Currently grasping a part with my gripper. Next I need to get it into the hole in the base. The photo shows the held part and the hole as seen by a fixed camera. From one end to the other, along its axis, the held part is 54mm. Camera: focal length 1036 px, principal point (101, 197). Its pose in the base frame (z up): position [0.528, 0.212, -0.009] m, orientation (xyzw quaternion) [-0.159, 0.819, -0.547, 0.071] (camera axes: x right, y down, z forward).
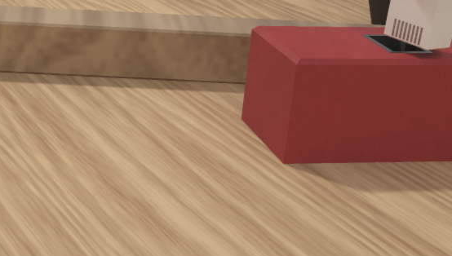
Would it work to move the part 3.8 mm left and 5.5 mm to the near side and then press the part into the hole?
Not yet. That move goes the wrong way. Twist the part 21° clockwise, as seen from its tail end. Move the part 3.8 mm left and 5.5 mm to the far side. Then push it straight in.

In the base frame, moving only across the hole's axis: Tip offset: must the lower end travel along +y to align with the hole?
no

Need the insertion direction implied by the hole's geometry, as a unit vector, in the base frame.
[0.00, 0.00, -1.00]

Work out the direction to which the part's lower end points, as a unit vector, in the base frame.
[0.03, 0.00, -1.00]

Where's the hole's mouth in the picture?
(396, 43)

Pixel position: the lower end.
(416, 41)

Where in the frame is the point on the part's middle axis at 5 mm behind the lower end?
(421, 17)

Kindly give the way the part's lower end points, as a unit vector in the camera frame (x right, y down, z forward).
[-0.09, 0.91, 0.40]

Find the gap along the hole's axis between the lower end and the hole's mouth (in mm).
2.3

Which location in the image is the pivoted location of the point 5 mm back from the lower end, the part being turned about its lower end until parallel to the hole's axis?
(420, 17)

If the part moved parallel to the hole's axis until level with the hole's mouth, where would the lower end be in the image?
(414, 52)

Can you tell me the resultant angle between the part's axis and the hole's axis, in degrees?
2
